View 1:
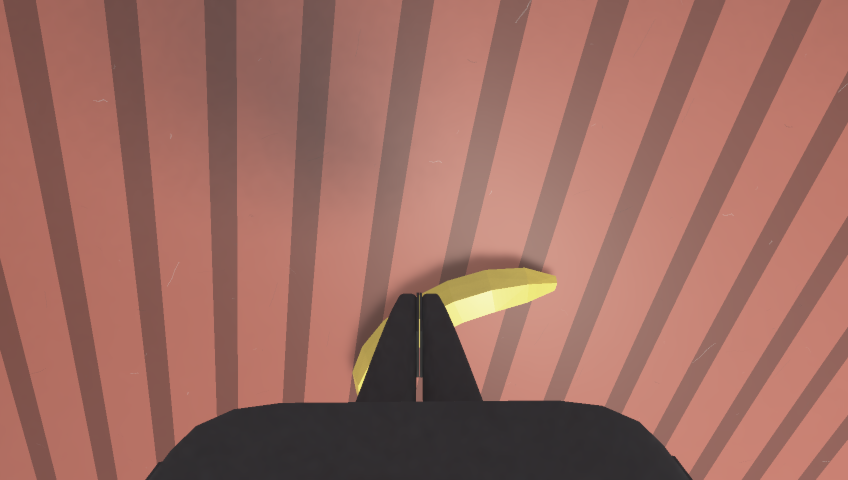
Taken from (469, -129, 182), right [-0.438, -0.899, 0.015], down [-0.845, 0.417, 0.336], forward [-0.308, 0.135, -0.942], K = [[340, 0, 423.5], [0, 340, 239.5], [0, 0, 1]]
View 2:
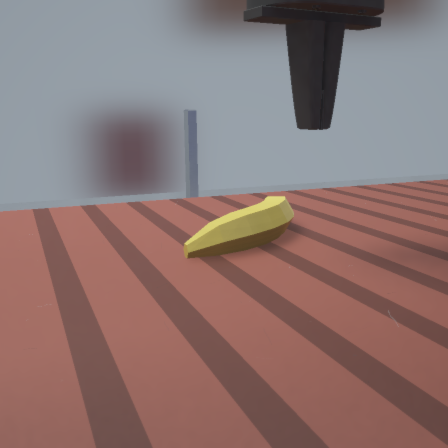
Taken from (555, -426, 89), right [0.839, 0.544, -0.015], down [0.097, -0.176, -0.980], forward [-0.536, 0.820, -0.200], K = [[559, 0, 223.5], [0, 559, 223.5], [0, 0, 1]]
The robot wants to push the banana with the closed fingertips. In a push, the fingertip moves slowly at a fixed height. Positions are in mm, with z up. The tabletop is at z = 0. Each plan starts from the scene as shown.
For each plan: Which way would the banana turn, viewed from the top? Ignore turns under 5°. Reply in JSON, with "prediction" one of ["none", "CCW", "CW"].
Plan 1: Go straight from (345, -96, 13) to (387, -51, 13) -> {"prediction": "CW"}
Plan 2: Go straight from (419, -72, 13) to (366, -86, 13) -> {"prediction": "none"}
